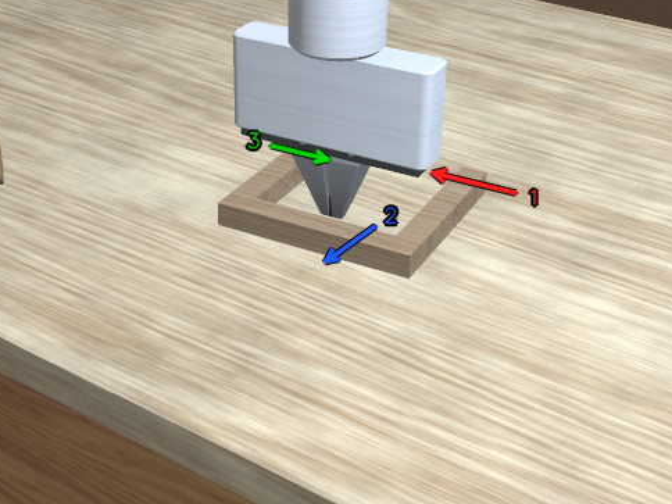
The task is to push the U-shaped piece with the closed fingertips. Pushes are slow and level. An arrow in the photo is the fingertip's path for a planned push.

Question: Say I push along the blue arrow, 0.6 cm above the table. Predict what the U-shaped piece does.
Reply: It slides, and turns clockwise by about 10° (seen from above).
